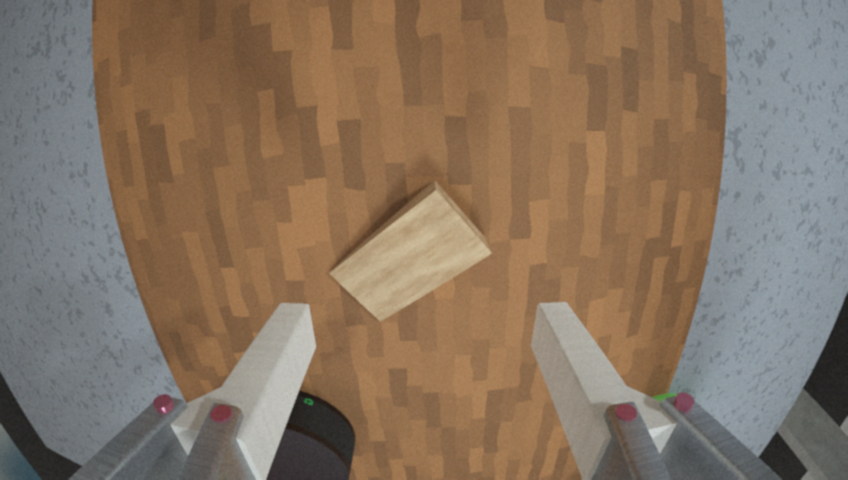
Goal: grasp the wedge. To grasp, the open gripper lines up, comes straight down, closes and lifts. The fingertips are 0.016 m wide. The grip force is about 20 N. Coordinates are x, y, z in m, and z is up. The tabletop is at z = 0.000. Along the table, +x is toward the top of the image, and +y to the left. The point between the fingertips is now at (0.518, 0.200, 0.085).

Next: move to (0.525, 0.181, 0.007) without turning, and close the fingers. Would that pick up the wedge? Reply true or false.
false

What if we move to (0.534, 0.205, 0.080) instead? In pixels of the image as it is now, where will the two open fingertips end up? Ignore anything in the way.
(296, 272) and (522, 271)

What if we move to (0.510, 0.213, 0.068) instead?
(293, 315) and (483, 317)

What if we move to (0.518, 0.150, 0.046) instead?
(464, 273) and (620, 270)

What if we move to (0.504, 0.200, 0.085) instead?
(320, 362) and (529, 361)

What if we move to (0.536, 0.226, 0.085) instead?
(227, 272) and (454, 274)

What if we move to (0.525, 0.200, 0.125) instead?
(264, 399) and (582, 398)

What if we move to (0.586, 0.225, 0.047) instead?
(261, 100) and (450, 91)

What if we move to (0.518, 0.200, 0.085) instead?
(312, 326) and (533, 326)
